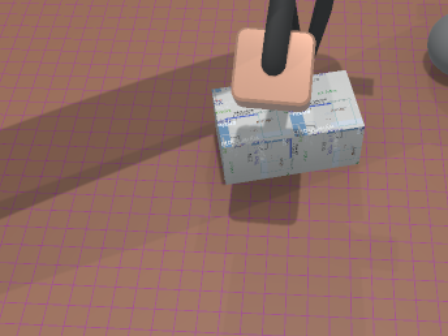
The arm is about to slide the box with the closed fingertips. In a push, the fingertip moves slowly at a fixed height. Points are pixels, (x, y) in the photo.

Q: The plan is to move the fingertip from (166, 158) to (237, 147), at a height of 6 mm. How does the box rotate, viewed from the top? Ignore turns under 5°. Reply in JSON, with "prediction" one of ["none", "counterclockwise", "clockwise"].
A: {"prediction": "none"}
